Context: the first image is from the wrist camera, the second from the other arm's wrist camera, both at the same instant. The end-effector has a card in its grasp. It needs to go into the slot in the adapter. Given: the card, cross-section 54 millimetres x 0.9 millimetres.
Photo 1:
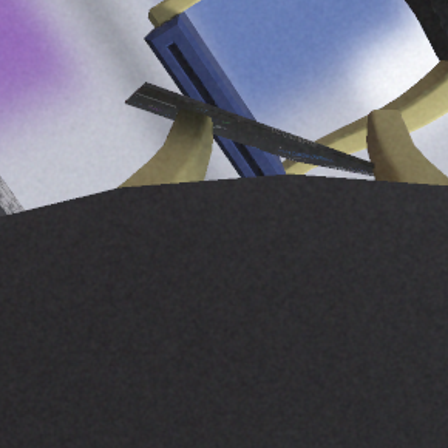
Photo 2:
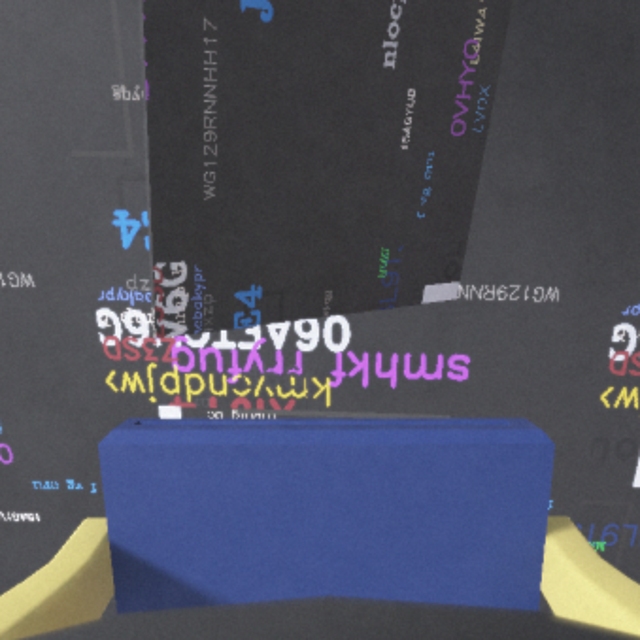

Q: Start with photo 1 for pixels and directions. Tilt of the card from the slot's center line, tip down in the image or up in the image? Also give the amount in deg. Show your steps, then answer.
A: Tip at (213, 132)
50 mm back along its center line: (250, 135)
If it were straight, that would be at (214, 184)
The difference has a component of 45.4 px up in the image
At about 4.18 px/mm, that's 45.4 / 4.18 = 10.9 mm
Its tail end leans asin(10.9 / 50) = 13° that way, so its tip points down in the image
=> Down, 13°

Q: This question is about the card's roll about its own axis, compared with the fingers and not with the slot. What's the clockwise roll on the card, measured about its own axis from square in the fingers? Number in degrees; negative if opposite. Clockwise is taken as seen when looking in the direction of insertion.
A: 19

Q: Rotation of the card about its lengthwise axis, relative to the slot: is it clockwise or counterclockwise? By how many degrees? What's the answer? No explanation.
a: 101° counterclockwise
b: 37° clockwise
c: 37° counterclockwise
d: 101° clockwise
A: c

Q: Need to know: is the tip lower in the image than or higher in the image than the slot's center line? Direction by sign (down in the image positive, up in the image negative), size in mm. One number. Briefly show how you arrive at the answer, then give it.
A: Tip at (213, 132), slot at (219, 117)
Gap along the axis ≈ 15.2 mm
Pushed straight in, it lands at (212, 121)
Its miss has a component of 3.6 px down in the image
Scale that way ≈ 2.98 px/mm
Offset = 3.6 / 2.98 = 1.2 mm
=> 1.2

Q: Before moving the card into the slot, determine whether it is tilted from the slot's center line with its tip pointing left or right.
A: Left

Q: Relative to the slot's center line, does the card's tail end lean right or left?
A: Right
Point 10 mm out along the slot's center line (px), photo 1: (220, 124)
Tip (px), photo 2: (323, 316)
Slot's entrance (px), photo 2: (323, 422)
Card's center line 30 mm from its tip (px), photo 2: (345, 78)
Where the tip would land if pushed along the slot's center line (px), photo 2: (324, 419)
